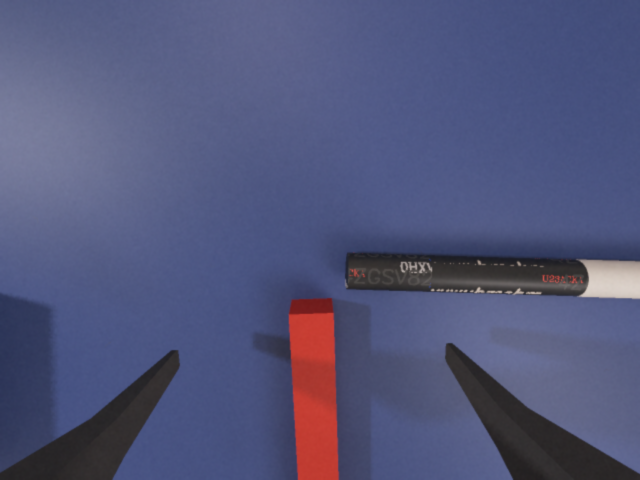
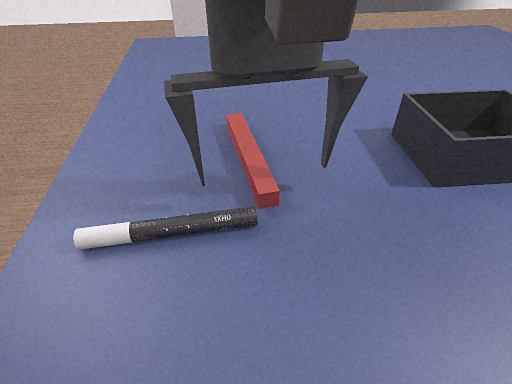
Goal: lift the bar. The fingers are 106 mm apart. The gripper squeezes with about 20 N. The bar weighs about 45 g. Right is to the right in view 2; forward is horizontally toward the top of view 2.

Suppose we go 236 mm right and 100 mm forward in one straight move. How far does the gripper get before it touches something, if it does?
About 109 mm
